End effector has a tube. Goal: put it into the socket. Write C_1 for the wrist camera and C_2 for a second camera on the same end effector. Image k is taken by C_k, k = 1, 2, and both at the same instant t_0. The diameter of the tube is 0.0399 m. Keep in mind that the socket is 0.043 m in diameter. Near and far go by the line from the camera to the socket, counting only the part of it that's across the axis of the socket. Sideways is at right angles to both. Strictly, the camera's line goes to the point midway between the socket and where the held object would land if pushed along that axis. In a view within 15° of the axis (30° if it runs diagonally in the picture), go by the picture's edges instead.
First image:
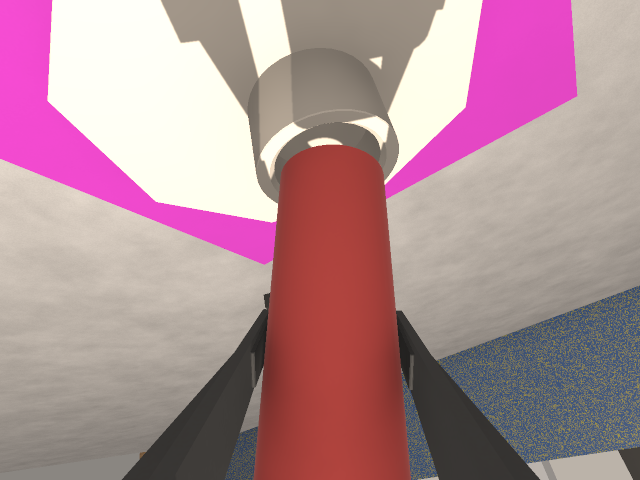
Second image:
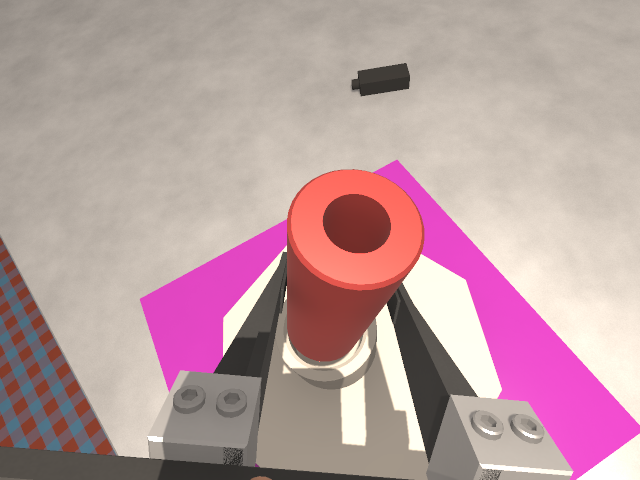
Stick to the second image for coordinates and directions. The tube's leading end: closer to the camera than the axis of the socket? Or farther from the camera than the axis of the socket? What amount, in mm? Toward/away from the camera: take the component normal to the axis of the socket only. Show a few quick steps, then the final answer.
The second image: leading end at [323, 323], socket at [324, 326]
The first image: leading end at [332, 181], socket at [329, 168]
Let g be the gap along the axis, d the offset away from the second image's camera, and s the offset to the right in the second image
s ≈ 0.2 mm
In the second image it looks 1.8 mm out along the axis: 0.29 g + 0.96 d = 1.8
In the first image it looks 5.0 mm out along the axis: 0.77 g + 0.61 d + 0.19 s = 5.0
Solving: g = 6.5 mm, d = -0.1 mm
Answer: closer, 0.1 mm

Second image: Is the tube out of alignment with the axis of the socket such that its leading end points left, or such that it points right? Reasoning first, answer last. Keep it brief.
Leading end at [323, 323]
50 mm back along its center line: [334, 292]
If it were straight, that would be at [309, 290]
The difference has a component of 21.9 px right
At about 2.36 px/mm, that's 21.9 / 2.36 = 9.3 mm
Its back end leans asin(9.3 / 50) = 11° that way, so its leading end points left
Answer: left

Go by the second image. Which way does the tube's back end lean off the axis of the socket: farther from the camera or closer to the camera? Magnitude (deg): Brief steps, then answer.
Leading end at [323, 323]
50 mm back along its center line: [334, 292]
If it were straight, that would be at [309, 290]
The difference has a component of 10.5 px closer to the camera
At about 2.21 px/mm, that's 10.5 / 2.21 = 4.8 mm
Its back end leans asin(4.8 / 50) = 6° that way, so its leading end points farther from the camera
Answer: closer, 6 degrees
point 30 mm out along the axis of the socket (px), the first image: [346, 231]
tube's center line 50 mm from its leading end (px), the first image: [331, 304]
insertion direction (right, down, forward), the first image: [-0.19, -0.84, 0.50]
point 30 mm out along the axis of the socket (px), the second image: [317, 310]
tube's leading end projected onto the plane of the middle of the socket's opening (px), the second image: [325, 326]
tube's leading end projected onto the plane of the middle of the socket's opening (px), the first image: [328, 168]
